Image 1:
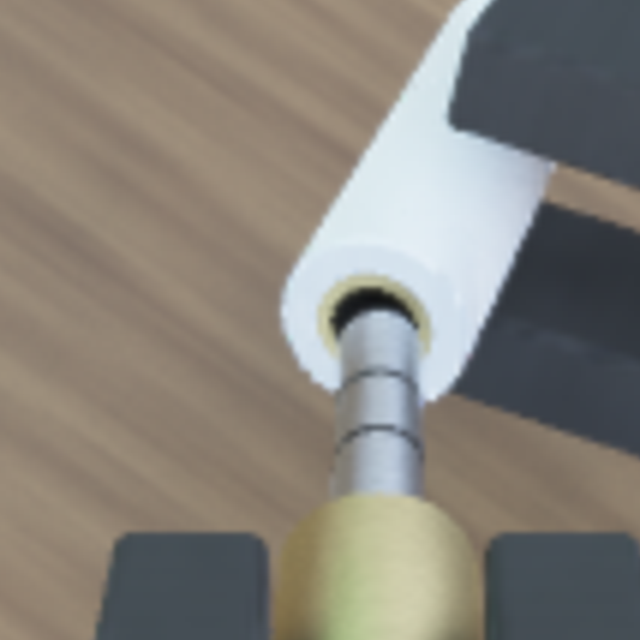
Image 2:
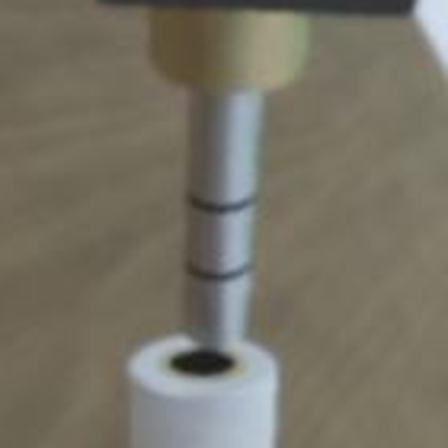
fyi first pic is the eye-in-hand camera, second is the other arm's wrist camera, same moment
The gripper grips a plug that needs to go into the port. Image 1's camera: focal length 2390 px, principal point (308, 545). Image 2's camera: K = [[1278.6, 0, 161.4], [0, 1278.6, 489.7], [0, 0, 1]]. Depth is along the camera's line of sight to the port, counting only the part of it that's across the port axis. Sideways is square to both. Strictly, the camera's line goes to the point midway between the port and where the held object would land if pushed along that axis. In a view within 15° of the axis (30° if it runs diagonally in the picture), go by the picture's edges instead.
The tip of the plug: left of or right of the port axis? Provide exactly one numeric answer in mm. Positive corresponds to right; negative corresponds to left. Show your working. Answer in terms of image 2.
Tip at (212, 336), port at (202, 363)
Gap along the axis ≈ 3.5 mm
Pushed straight in, it lands at (212, 368)
Its miss has a component of 10.5 px right
Scale that way ≈ 9.64 px/mm
Offset = 10.5 / 9.64 = 1.1 mm
Final answer: 1.1

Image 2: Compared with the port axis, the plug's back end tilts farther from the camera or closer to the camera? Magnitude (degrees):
14° closer
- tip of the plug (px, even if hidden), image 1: (379, 341)
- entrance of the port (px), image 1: (374, 326)
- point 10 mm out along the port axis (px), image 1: (339, 390)
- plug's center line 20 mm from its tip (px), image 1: (378, 489)
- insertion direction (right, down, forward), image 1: [0.28, -0.55, 0.79]
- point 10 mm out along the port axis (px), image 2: (202, 272)
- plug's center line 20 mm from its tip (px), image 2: (221, 161)
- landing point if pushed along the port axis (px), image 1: (391, 319)
